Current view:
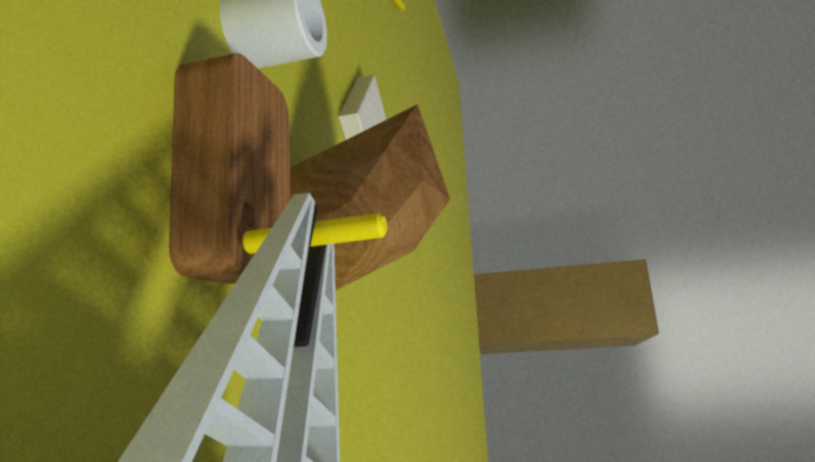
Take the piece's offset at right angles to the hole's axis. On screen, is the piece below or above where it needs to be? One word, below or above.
below
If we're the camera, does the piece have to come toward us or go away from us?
away from us
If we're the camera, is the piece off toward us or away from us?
toward us
